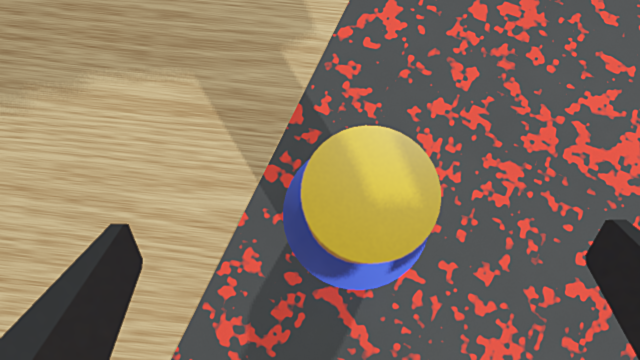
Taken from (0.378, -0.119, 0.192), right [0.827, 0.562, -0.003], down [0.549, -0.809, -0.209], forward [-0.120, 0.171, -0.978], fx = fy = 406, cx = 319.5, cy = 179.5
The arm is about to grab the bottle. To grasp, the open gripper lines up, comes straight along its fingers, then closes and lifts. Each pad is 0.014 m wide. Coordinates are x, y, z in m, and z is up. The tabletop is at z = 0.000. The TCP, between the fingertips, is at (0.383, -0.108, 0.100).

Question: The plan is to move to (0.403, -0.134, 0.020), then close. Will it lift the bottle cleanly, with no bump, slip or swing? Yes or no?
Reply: No

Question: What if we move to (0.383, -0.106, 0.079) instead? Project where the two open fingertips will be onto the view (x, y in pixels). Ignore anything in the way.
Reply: (175, 238) and (550, 234)

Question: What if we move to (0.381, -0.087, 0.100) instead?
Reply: (185, 160) and (625, 157)
